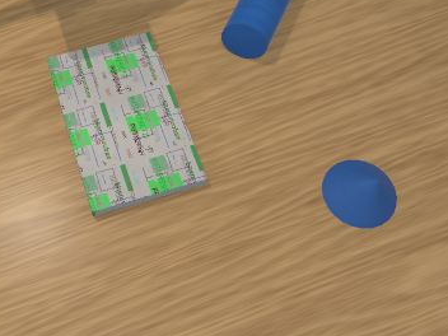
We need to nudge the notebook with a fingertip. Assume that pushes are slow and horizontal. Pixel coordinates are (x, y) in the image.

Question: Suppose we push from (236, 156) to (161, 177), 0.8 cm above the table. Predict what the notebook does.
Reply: It slides, and turns clockwise by about 20° (seen from above).
